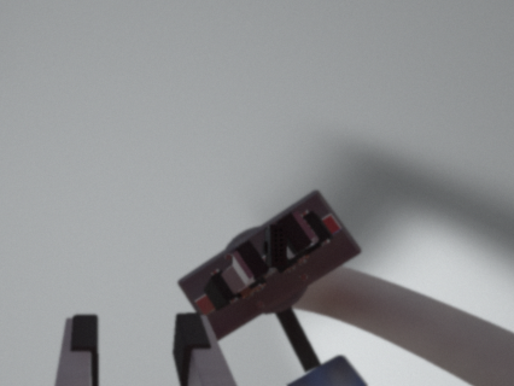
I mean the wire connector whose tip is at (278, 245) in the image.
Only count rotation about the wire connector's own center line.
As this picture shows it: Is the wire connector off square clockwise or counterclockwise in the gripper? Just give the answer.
Clockwise
